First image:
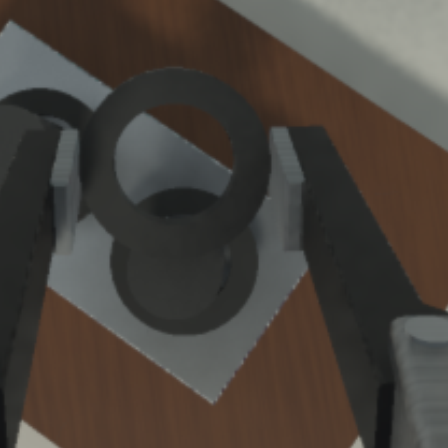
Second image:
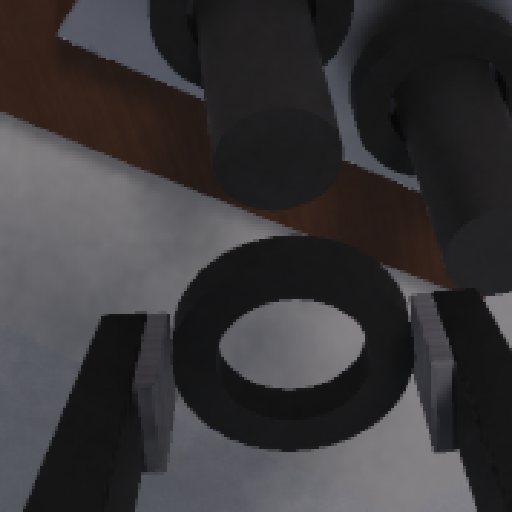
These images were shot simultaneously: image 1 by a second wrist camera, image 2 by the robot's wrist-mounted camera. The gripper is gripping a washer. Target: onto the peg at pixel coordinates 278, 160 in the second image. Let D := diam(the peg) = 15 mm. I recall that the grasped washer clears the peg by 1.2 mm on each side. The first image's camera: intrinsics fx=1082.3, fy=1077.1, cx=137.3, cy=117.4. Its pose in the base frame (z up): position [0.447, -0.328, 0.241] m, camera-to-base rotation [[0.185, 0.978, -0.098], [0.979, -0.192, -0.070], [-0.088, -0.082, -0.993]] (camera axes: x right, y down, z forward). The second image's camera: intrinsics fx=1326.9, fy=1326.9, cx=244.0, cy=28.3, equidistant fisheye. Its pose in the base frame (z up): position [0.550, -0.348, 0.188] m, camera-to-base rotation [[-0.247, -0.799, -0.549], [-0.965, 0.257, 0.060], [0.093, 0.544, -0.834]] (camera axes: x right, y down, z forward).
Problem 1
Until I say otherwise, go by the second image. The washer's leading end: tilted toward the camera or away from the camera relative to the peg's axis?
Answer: away
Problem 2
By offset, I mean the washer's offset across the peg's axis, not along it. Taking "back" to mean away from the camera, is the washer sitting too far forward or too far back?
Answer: too far back
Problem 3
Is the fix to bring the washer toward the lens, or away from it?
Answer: Toward the lens, 17 mm.
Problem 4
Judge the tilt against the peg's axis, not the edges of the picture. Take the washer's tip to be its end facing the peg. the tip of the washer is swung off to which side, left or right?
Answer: right
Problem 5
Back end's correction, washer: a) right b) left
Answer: a
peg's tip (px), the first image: (174, 271)
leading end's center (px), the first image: (173, 160)
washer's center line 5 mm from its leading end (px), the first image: (174, 164)
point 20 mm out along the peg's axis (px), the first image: (166, 279)
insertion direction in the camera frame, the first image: [0.09, 0.08, 0.99]
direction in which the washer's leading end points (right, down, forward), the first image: [0.01, -0.08, 1.00]
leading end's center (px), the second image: (291, 331)
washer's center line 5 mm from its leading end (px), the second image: (293, 358)
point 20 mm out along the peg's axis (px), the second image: (301, 283)
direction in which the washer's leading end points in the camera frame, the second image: [-0.01, -0.41, 0.91]
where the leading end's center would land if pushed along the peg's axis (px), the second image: (281, 268)
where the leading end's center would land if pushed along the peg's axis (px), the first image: (177, 163)
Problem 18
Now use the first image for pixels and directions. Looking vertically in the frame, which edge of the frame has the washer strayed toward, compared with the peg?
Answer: The top edge
